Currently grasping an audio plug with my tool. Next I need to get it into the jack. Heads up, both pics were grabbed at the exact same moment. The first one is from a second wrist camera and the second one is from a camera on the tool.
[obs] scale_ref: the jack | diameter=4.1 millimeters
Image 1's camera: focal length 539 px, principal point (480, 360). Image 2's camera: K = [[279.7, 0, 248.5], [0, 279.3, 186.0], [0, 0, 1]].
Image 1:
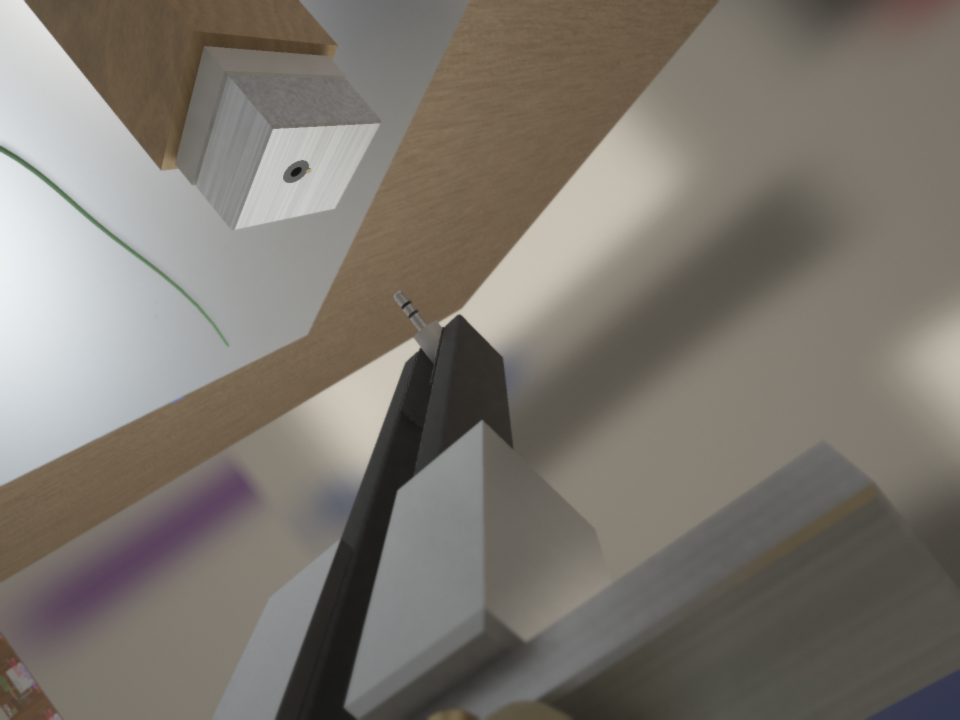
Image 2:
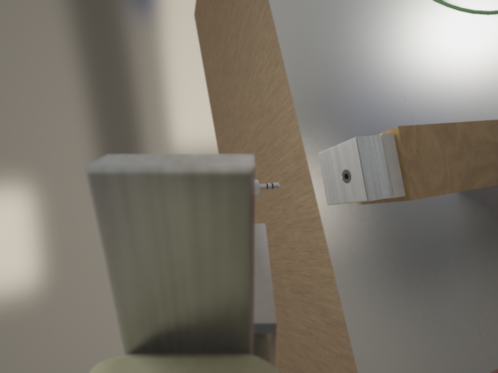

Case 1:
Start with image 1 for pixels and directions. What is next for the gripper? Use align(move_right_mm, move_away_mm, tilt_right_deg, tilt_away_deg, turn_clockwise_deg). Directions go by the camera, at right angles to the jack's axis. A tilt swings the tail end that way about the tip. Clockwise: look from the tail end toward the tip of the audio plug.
align(0.0, 0.1, 2, 0, 0)
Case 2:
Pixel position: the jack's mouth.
(296, 171)
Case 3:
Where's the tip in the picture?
(397, 293)
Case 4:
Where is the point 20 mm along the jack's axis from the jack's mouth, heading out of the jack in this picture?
(336, 219)
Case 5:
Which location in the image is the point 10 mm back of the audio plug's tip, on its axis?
(417, 319)
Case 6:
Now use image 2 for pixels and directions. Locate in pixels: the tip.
(278, 185)
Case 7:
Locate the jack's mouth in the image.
(346, 176)
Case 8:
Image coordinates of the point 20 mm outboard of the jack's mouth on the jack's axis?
(320, 179)
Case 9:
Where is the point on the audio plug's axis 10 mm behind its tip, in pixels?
(263, 186)
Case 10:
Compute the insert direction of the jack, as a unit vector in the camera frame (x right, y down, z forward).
[0.94, -0.12, 0.32]
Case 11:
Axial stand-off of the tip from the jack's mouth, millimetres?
50 mm
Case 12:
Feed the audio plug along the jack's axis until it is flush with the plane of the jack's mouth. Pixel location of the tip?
(346, 176)
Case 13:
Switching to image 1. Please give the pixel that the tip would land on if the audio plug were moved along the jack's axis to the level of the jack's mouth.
(295, 171)
